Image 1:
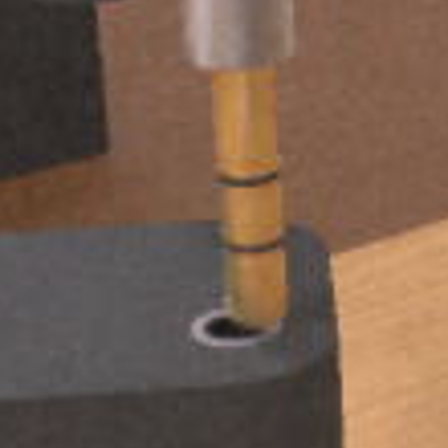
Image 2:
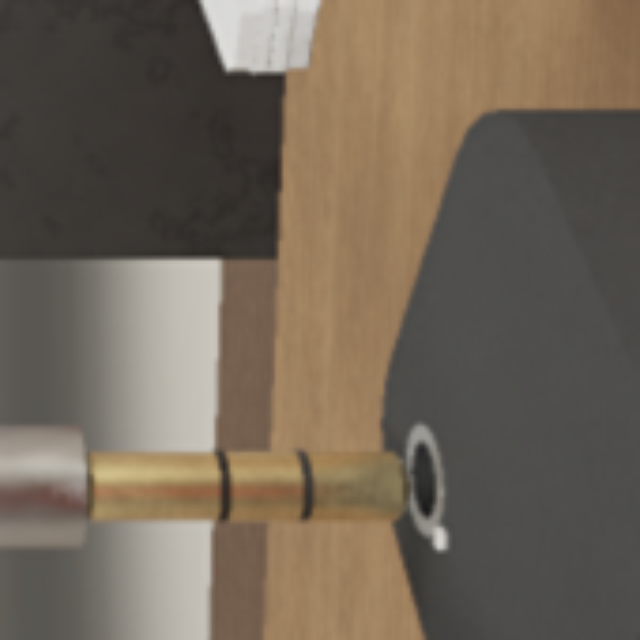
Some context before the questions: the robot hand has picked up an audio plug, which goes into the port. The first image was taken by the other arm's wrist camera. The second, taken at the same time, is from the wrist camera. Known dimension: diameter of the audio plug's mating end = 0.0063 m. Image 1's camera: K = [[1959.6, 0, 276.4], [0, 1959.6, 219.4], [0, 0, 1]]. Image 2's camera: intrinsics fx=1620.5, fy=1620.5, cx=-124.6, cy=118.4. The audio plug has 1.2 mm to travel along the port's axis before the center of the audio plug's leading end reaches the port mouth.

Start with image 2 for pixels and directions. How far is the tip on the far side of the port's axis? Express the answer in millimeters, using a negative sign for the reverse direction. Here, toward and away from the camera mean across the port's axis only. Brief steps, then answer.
Image 2: tip at (402, 485), port at (424, 479)
Image 1: tip at (258, 319), port at (236, 326)
Let g be the gap along the axis, d the offset away from image 2's camera, and s the offset downward in image 2
s ≈ 0.5 mm
In image 2 it looks 2.0 mm out along the axis: 0.95 g + 0.31 d = 2.0
In image 1 it looks 2.5 mm across the axis (right is positive): 0.79 d + 0.61 s = 2.5
Solving: g = 1.2 mm, d = 2.8 mm
So: 2.8
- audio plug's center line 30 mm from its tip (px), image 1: (240, 52)
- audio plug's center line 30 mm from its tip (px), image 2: (79, 485)
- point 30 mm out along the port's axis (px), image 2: (95, 479)
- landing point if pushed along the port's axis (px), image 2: (415, 485)
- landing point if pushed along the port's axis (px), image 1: (259, 329)
